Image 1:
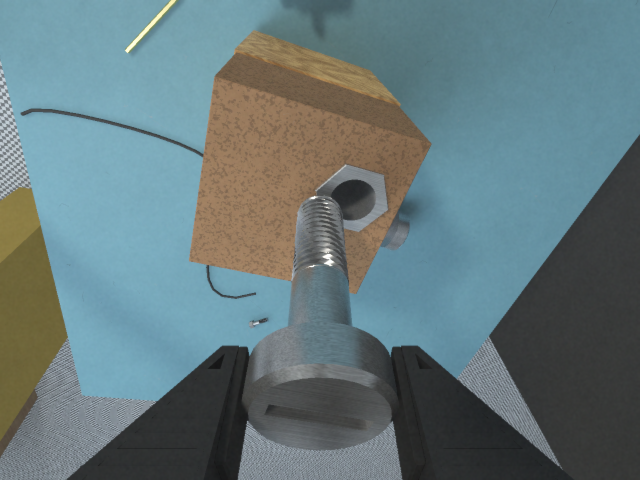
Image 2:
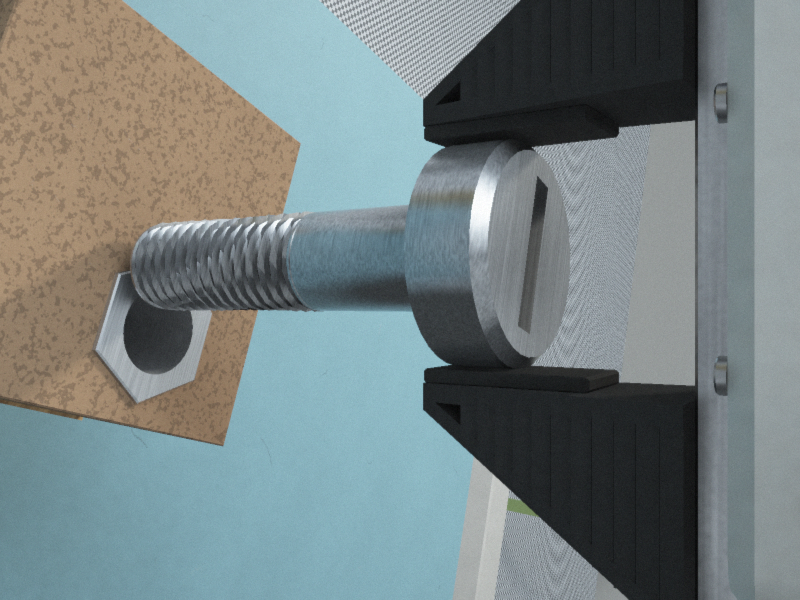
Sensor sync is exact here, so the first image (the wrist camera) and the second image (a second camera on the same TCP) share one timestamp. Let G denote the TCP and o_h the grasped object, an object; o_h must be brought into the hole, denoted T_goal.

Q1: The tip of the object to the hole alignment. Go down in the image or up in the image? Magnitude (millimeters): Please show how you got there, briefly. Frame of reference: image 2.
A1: Tip at [163, 266], hole at [159, 330]
Gap along the axis ≈ 4.4 mm
Pushed straight in, it lands at [150, 266]
Its miss has a component of 63.2 px up in the image
Scale that way ≈ 4.3 px/mm
Offset = 63.2 / 4.3 = 14.7 mm
=> 14.7 mm down
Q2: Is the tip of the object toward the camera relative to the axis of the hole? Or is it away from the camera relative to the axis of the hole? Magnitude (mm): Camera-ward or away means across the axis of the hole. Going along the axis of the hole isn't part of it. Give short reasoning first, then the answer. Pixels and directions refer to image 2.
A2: Image 2: tip at [163, 266], hole at [159, 330]
Image 1: tip at [319, 213], hole at [352, 200]
Let g be the gap along the axis, d the offset away from image 2's camera, and s the offset downward in image 2
s ≈ -14.7 mm
In image 2 it looks -1.0 mm out along the axis: 0.67 g + 0.74 d + 0.04 s = -1.0
In image 1 it looks 1.6 mm out along the axis: 0.5 g - 0.81 d + 0.29 s = 1.6
Solving: g = 4.4 mm, d = -4.5 mm
=> 4.5 mm toward
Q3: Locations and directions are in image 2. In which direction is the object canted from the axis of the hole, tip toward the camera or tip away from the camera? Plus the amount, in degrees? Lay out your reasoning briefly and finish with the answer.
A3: If it were straight, the object would be seen about 42° from end-on
It's seen about 40° from end-on
Its rear end leans 42 - 40 = 2° toward the camera, so its tip points away from the camera
=> 2° away
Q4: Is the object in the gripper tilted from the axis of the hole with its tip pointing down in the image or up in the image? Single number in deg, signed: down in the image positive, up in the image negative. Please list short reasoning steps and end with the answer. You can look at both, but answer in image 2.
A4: Tip at [163, 266]
50 mm back along its center line: [338, 260]
If it were straight, that would be at [342, 275]
The difference has a component of 14.0 px up in the image
At about 5.17 px/mm, that's 14.0 / 5.17 = 2.7 mm
Its rear end leans asin(2.7 / 50) = 3° that way, so its tip points down in the image
=> 3
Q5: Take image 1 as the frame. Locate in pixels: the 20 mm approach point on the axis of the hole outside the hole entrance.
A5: [359, 225]
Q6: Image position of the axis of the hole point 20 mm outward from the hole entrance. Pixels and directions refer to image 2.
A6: [222, 337]
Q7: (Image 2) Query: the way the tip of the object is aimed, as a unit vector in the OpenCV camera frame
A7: [-0.84, 0.00, 0.54]
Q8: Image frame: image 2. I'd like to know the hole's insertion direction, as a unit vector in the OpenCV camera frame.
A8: [-0.85, -0.06, 0.52]
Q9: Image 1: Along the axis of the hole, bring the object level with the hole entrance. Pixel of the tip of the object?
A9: [319, 208]
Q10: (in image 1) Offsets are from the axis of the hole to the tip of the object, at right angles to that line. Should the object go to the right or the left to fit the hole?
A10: It should go to the right.
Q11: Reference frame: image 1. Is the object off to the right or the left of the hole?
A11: It's off to the left.
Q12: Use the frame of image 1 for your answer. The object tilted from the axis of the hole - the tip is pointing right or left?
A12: Right
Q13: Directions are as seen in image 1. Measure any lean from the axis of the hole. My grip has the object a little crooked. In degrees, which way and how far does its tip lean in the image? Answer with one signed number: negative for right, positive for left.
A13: -3°
